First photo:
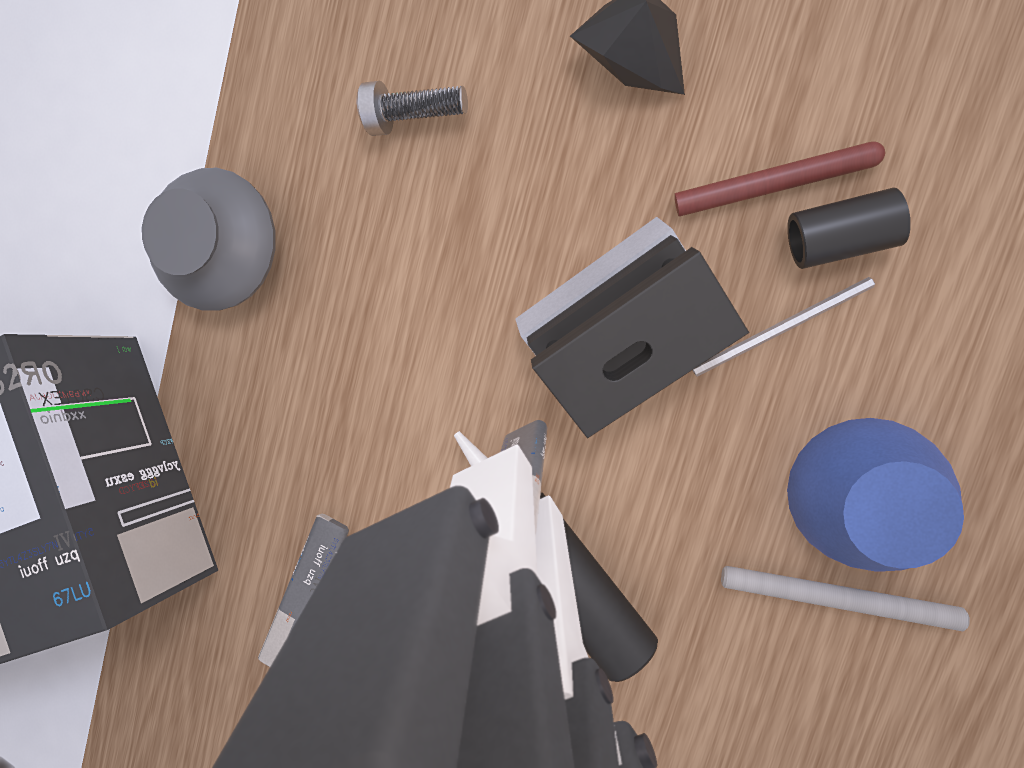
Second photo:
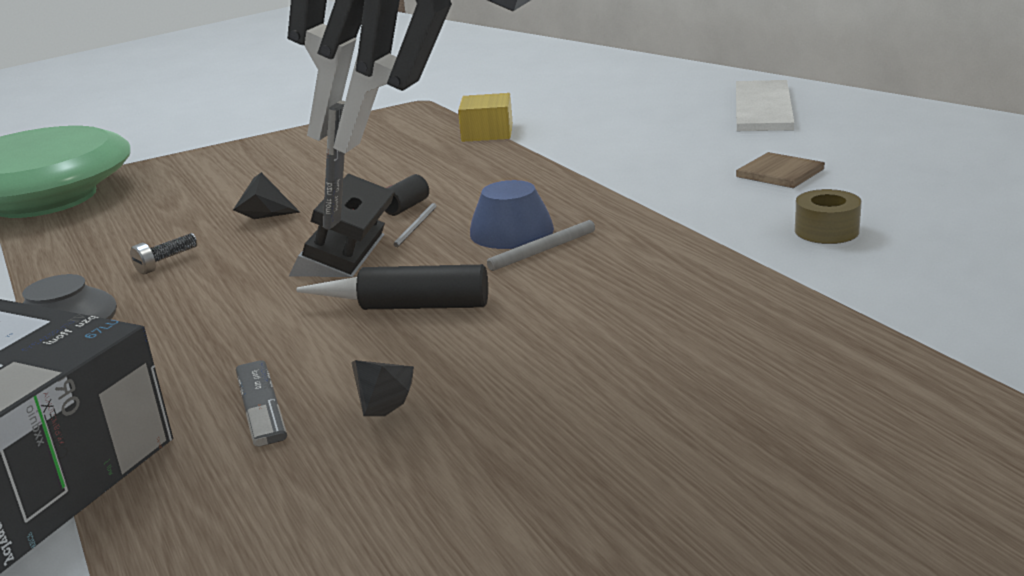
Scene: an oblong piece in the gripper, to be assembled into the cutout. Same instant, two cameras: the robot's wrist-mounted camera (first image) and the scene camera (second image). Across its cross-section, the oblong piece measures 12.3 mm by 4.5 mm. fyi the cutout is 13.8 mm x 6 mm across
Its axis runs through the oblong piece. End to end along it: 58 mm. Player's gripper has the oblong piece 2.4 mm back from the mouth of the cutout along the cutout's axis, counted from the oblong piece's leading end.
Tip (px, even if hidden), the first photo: (525, 433)
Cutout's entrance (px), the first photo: (627, 361)
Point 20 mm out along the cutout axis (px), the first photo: (646, 392)
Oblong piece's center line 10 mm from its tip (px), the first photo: (522, 447)
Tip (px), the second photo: (331, 224)
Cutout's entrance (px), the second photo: (353, 203)
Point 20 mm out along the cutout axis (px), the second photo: (363, 167)
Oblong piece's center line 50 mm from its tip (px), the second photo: (337, 121)
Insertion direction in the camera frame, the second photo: [-0.31, 0.82, 0.48]
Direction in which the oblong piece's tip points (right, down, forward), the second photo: [-0.13, 0.86, 0.49]
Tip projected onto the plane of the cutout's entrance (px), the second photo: (330, 229)
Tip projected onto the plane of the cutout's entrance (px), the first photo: (525, 429)

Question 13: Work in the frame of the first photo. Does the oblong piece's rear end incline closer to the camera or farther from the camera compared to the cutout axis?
Closer

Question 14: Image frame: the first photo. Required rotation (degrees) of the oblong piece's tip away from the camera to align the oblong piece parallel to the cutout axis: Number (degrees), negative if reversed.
-10

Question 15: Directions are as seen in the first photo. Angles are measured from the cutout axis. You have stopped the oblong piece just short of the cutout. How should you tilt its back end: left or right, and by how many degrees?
Right, 4°

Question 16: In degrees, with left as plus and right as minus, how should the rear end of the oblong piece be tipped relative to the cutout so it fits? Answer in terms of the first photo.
-4°

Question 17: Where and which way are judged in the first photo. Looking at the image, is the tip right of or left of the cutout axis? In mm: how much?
Left, 30.8 mm

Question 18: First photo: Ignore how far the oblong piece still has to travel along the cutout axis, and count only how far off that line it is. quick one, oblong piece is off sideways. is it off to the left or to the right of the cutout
to the left

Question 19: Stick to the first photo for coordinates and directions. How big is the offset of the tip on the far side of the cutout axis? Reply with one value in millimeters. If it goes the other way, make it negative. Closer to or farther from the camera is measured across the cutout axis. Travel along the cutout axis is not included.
9.6

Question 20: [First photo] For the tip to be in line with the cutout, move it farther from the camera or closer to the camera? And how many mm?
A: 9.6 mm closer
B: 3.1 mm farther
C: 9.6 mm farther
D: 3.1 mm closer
A

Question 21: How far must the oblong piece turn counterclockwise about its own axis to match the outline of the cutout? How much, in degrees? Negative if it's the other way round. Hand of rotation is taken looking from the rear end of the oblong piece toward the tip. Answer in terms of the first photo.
8

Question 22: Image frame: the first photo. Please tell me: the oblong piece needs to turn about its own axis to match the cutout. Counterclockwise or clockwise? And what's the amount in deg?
Counterclockwise, 8°
